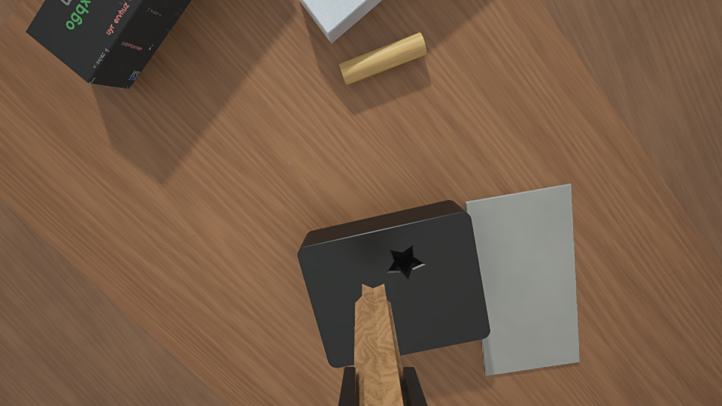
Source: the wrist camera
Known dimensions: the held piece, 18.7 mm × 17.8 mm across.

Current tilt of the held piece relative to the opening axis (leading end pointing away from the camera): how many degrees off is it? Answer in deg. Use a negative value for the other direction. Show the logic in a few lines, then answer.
If it were straight, the held piece would be seen about 27° from end-on
It's seen about 27° from end-on
Its tail end leans 27 - 27 = 0°
Final answer: 0
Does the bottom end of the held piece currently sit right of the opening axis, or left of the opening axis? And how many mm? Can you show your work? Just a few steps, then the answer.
Leading end at (372, 297), opening at (404, 262)
Gap along the axis ≈ 37.1 mm
Pushed straight in, it lands at (371, 270)
Its miss has a component of 34.3 px left
Scale that way ≈ 1.6 px/mm
Offset = 34.3 / 1.6 = 21.4 mm
Final answer: 21.4 mm left
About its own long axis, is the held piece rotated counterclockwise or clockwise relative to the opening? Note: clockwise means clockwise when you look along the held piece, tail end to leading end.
clockwise
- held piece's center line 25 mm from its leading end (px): (374, 323)
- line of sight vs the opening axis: 23 degrees
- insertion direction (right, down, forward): [0.01, -0.23, 0.97]
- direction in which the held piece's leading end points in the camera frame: [0.00, -0.23, 0.97]
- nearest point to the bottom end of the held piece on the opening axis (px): (412, 289)
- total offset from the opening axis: 21.4 mm
